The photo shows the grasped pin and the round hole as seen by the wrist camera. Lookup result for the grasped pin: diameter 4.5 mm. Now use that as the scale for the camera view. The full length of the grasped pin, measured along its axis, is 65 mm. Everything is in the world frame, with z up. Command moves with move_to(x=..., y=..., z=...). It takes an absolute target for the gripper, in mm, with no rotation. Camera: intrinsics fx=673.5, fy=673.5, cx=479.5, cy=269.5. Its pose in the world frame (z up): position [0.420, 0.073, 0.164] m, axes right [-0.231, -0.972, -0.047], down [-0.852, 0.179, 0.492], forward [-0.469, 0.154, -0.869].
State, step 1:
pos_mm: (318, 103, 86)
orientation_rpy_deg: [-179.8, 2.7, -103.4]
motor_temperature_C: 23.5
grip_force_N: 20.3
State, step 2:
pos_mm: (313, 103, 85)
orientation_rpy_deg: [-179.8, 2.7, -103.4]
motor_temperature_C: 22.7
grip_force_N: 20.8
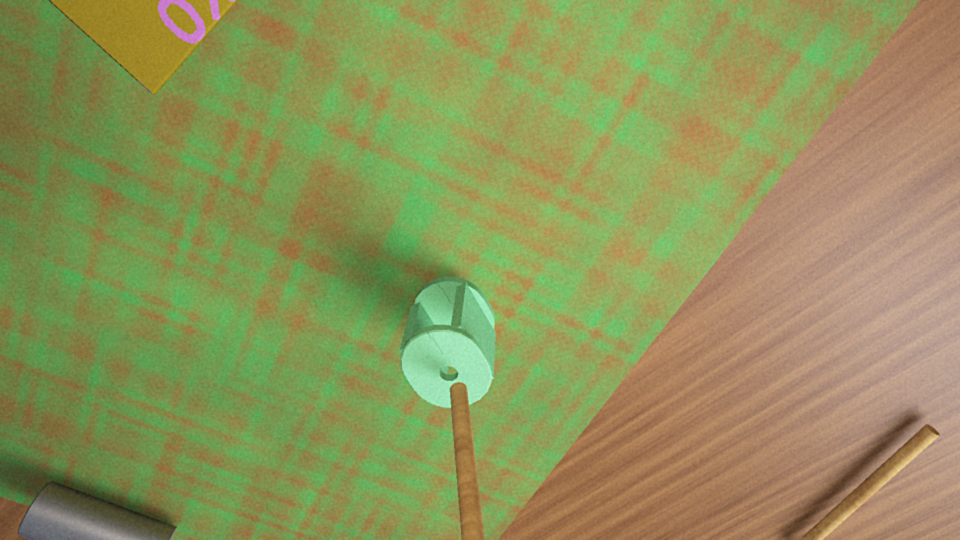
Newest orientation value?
[-179.8, 2.7, -103.4]

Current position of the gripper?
(313, 103, 85)

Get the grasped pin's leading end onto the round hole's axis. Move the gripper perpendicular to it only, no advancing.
move_to(x=315, y=105, z=85)
